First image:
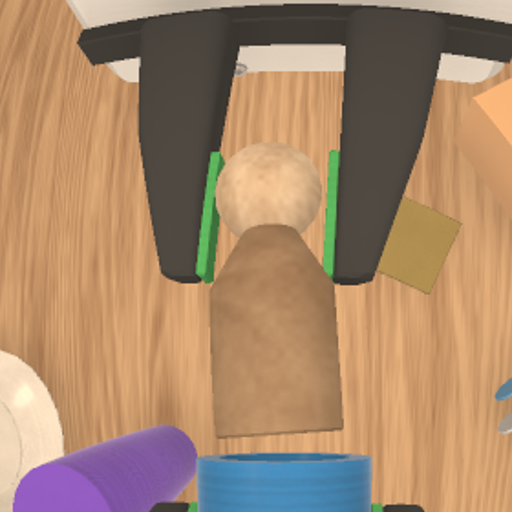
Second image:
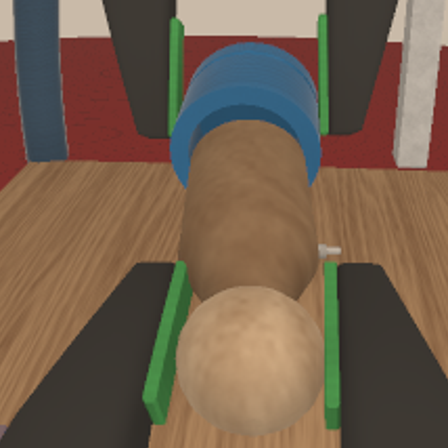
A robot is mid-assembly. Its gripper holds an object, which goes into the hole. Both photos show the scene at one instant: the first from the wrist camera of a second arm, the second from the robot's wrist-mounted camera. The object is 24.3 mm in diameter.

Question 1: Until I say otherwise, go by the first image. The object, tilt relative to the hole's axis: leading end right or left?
right
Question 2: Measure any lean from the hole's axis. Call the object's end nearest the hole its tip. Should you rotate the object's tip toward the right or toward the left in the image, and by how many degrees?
Toward the left, 4°
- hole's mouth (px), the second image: [244, 155]
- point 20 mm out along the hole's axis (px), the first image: [284, 350]
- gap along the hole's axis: 4.1 mm
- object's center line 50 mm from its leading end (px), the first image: [268, 189]
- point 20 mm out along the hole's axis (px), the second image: [237, 213]
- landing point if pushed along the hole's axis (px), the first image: [279, 456]
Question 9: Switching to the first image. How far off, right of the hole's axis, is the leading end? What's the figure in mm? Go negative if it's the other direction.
-0.8
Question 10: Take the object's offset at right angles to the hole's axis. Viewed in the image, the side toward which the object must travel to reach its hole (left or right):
Right
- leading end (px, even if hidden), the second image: [248, 169]
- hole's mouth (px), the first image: [284, 456]
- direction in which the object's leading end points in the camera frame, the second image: [-0.13, -0.59, 0.80]
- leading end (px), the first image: [279, 434]
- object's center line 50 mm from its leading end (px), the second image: [251, 365]
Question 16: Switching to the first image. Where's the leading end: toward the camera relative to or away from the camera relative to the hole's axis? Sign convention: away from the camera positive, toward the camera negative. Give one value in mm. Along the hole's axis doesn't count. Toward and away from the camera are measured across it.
0.9
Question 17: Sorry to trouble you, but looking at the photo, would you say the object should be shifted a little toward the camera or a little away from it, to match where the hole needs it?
toward
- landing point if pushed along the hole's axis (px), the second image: [249, 158]
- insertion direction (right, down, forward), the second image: [-0.06, -0.59, 0.81]
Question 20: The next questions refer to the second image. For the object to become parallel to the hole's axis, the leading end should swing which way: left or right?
right
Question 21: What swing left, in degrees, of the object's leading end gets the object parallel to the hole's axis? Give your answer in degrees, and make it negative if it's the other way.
-4
